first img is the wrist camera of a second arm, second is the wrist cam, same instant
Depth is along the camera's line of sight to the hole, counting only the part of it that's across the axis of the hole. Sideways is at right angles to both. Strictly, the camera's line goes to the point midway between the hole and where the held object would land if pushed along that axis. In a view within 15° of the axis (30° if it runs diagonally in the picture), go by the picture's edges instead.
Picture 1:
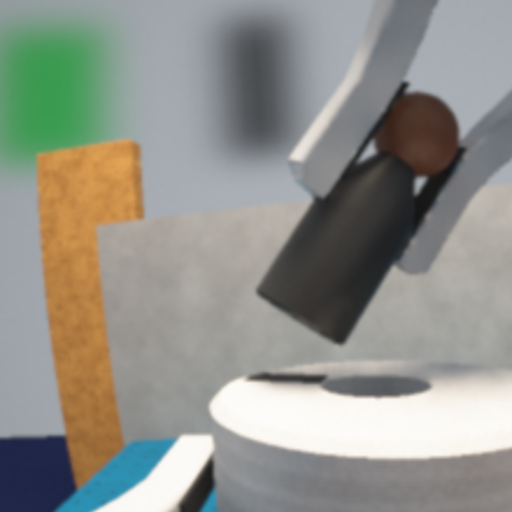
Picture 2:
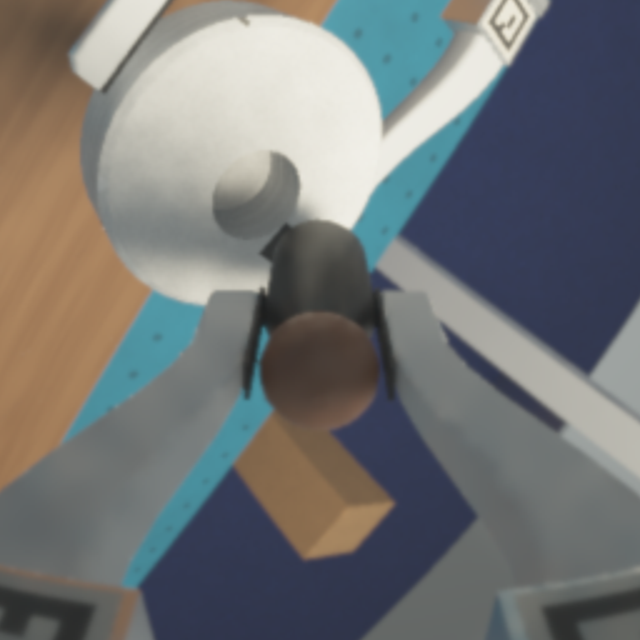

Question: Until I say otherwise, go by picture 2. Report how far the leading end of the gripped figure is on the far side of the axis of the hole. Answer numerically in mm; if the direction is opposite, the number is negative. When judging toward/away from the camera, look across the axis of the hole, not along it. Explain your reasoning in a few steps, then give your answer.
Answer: Picture 2: leading end at (319,263), hole at (257,196)
Picture 1: leading end at (297,320), hole at (376,385)
Let g be the gap along the axis, d the offset away from picture 2's camera, and s the offset downward in picture 2
s ≈ 1.0 mm
In picture 2 it looks 16.4 mm out along the axis: 0.6 g + 0.8 d - 0.01 s = 16.4
In picture 1 it looks 10.4 mm out along the axis: 0.98 g + 0.03 d + 0.2 s = 10.4
Solving: g = 10.0 mm, d = 13.0 mm
So: 13.0
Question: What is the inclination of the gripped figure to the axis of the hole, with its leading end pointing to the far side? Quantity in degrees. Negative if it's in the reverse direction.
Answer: 30
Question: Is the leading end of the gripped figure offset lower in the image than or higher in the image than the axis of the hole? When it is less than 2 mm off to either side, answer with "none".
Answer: none
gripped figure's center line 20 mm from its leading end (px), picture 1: (362,218)
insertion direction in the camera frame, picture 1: [0.00, 1.00, 0.03]
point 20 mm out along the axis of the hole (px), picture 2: (313,249)
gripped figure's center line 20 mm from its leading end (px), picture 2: (319,311)
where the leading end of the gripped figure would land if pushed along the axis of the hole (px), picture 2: (293,237)
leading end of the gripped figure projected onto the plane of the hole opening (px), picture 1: (298,381)
